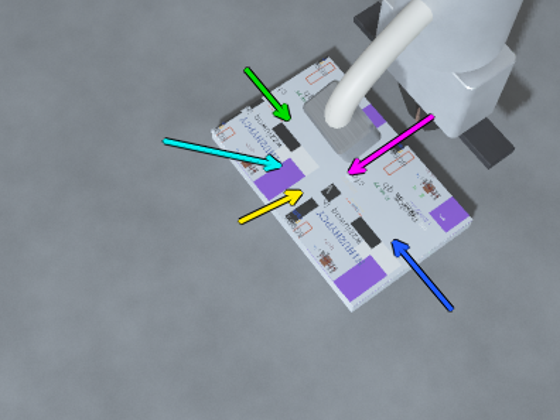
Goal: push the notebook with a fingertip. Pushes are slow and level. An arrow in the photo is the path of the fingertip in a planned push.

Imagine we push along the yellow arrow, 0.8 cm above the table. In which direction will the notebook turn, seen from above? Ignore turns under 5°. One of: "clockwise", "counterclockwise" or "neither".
neither
